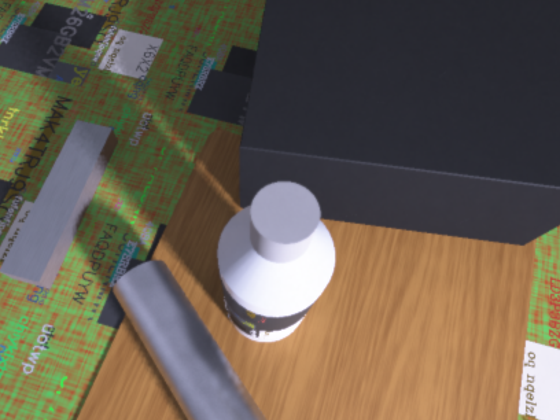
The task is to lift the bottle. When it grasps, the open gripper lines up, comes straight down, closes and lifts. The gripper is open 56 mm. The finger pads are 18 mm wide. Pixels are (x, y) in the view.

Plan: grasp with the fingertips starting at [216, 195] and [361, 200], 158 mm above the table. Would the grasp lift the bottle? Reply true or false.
false
